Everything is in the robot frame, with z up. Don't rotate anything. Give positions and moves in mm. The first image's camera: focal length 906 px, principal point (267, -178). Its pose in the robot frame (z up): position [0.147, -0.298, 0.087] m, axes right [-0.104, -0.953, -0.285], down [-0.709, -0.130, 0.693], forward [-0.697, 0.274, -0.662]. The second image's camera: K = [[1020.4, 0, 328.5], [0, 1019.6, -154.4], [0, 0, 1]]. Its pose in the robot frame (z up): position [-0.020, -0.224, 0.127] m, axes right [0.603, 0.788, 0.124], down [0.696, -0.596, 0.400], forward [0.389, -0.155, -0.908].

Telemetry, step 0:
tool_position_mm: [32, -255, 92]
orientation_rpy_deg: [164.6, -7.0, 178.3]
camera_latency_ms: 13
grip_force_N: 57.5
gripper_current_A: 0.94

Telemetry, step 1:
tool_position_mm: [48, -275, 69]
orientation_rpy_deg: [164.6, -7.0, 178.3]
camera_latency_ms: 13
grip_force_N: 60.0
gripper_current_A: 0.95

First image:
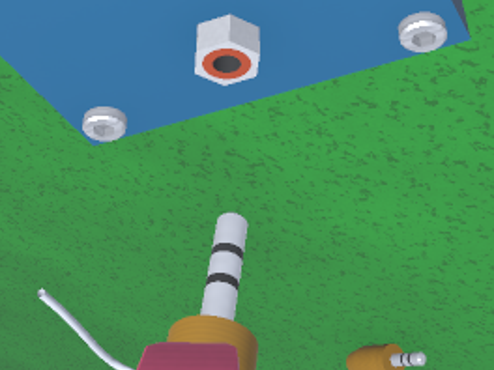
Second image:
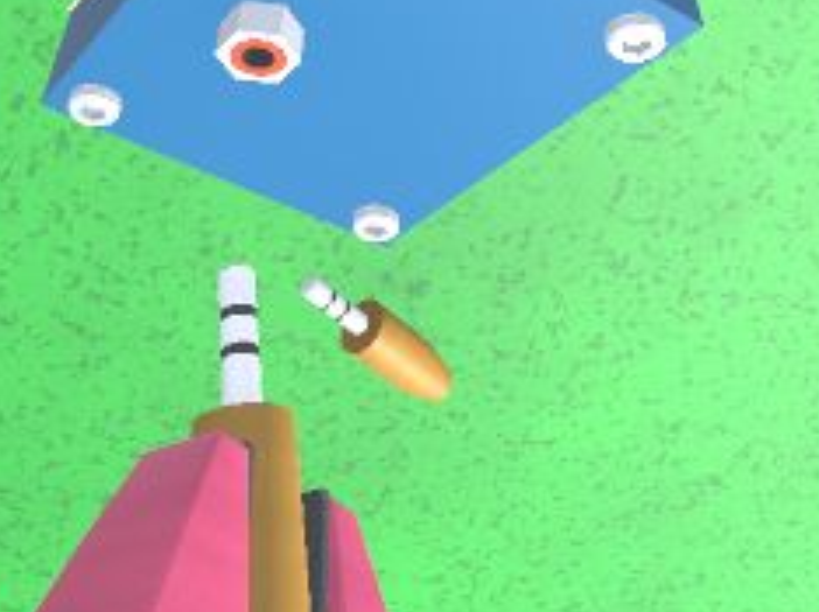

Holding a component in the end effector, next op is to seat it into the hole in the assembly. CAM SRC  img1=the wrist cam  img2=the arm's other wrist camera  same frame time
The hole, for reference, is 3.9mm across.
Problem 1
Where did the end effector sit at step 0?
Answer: [32, -255, 92]
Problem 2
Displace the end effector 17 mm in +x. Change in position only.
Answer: [17, 0, 0]
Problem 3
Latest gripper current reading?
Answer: 0.95 A
